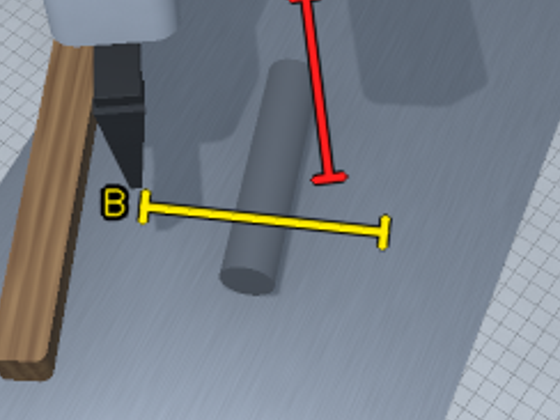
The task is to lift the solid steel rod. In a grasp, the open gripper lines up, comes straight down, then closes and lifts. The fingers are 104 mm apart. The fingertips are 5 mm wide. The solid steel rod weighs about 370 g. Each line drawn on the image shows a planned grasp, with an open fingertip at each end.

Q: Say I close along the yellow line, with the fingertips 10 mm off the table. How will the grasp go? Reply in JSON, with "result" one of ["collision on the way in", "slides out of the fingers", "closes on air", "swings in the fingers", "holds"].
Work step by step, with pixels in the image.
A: Open fingertips: (144, 206) and (384, 232)
Way in: clear.
The fingers overlap it by 13 mm from their tips.
Width at the pads: 23 mm
Once gripped, the pads press on it head-on.
Weight: about 370 g
Center of mass: (271, 172), 23 mm horizontally from the middle of where it's gripped
The pads can hold that.
Answer: {"result": "holds"}
